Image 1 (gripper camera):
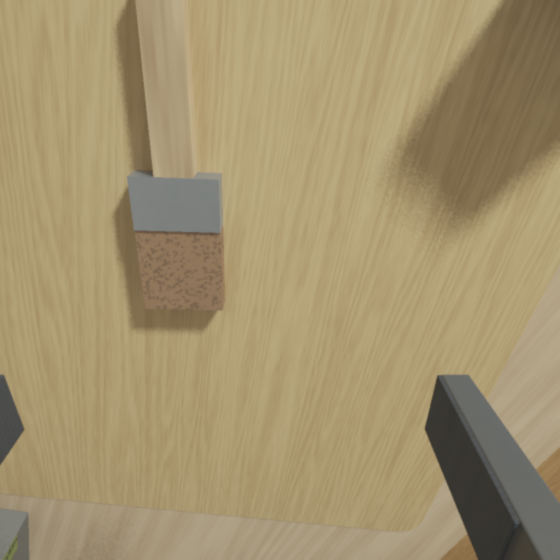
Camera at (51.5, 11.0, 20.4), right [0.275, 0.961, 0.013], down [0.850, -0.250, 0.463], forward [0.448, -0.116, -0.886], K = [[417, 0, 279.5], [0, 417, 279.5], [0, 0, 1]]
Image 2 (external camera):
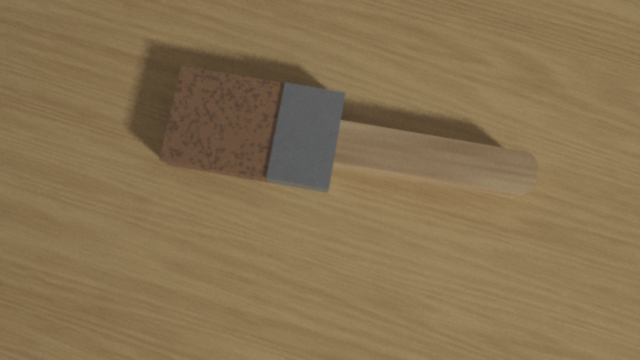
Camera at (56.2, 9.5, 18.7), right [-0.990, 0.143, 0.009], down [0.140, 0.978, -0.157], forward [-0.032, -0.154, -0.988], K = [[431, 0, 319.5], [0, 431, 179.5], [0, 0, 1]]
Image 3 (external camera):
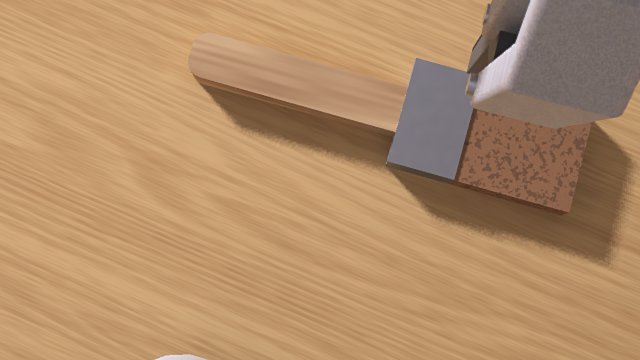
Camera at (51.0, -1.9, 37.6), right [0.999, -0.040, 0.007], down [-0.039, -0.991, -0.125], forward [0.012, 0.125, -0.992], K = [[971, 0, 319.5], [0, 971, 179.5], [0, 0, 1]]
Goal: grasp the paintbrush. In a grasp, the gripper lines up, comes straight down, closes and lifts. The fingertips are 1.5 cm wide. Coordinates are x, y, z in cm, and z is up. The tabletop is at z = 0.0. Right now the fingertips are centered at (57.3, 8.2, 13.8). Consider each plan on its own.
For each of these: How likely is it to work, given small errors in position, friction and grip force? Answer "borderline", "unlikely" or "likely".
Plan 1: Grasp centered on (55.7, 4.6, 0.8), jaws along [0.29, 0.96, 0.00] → likely
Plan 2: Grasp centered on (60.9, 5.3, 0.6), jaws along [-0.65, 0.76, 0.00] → unlikely
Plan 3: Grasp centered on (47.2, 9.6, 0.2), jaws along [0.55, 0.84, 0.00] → unlikely
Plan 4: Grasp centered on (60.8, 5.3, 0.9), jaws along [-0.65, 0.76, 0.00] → unlikely
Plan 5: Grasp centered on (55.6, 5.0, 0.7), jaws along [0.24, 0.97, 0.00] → likely
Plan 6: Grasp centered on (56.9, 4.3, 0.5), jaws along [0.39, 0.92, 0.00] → likely
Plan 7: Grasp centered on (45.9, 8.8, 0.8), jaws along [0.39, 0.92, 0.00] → unlikely
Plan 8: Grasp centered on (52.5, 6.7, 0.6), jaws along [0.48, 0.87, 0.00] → likely
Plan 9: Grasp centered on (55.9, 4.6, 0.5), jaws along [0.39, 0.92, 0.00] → likely
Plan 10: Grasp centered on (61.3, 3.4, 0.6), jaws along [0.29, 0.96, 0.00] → likely
